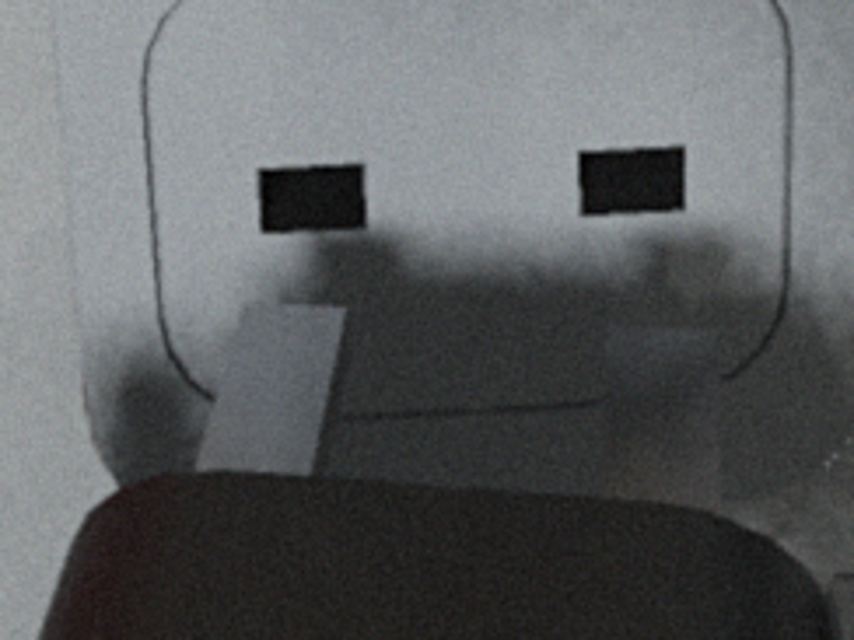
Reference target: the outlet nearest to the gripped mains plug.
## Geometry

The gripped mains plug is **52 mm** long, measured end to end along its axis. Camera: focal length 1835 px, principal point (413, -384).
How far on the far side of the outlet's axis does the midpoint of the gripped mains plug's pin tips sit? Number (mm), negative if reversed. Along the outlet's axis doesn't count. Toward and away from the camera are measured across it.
+0.2
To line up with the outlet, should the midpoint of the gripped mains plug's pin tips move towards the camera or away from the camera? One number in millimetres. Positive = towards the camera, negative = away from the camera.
+0.2
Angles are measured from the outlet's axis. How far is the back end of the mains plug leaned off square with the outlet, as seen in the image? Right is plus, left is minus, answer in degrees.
-11°
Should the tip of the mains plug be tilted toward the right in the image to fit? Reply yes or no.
no
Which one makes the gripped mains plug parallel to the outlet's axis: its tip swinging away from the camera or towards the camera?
Away
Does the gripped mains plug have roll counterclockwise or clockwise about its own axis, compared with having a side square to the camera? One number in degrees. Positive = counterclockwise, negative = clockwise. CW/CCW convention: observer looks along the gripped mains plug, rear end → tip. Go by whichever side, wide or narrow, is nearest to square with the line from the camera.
+7
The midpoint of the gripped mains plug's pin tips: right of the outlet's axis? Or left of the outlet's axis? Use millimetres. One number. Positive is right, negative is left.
-0.9
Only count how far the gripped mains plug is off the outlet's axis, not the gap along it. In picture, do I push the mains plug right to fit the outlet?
Yes
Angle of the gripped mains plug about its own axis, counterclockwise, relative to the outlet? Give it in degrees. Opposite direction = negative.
0
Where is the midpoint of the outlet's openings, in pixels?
(472, 190)
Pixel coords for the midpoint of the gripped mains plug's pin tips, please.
(477, 335)
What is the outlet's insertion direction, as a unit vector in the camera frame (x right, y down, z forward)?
[-0.05, -0.23, 0.97]
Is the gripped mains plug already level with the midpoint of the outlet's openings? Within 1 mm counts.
No
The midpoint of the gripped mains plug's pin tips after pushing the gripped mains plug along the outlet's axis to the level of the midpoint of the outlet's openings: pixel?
(459, 194)
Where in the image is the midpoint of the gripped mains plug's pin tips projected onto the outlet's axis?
(492, 330)
